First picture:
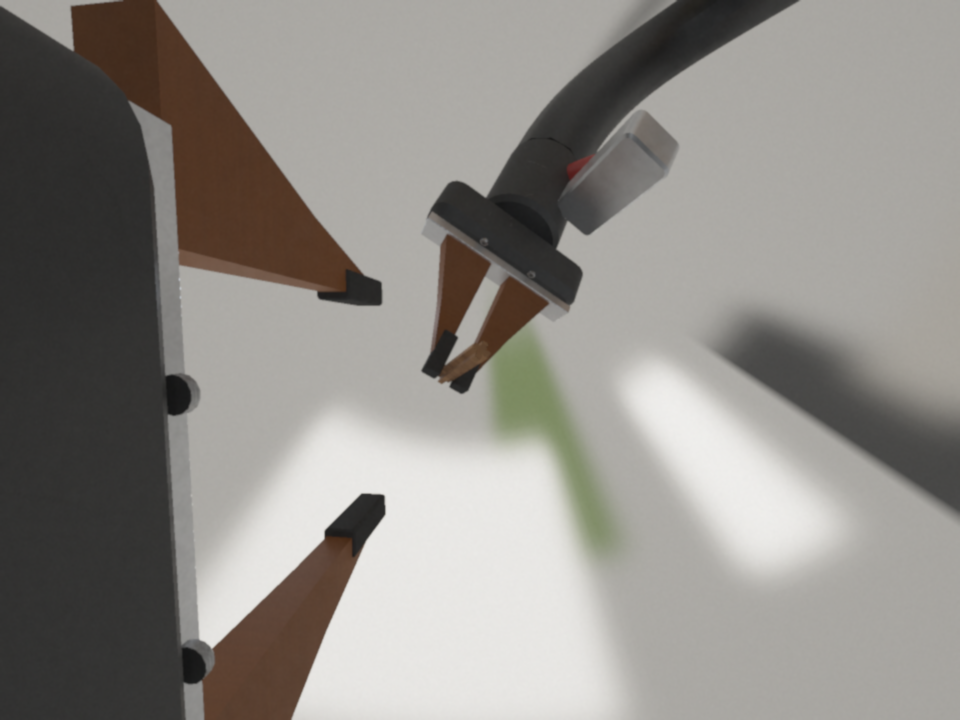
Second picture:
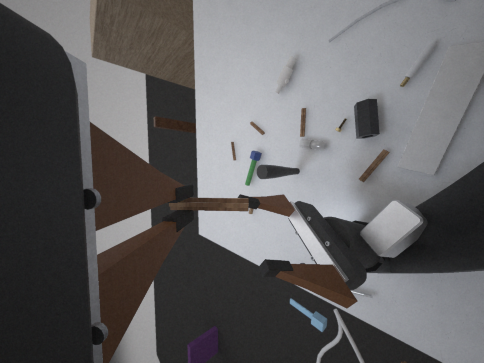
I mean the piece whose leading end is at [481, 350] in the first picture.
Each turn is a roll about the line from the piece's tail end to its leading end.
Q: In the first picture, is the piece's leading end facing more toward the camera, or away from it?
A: Toward
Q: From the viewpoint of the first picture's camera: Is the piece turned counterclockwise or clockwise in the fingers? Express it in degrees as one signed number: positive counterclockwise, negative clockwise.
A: -4
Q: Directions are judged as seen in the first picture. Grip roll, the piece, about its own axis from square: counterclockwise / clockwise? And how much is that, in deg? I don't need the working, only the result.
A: 4° clockwise
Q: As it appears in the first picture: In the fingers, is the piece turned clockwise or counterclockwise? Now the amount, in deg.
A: 4° clockwise
